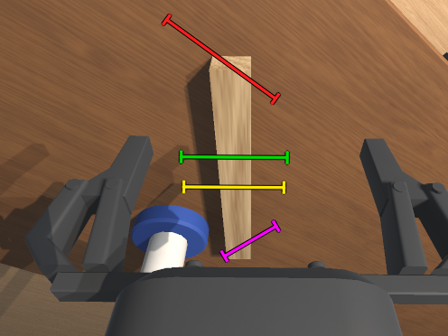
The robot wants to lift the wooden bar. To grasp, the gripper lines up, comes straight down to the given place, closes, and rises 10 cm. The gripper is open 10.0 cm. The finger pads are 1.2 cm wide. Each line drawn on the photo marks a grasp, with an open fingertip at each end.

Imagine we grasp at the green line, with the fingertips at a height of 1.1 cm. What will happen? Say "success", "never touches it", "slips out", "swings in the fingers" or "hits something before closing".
success
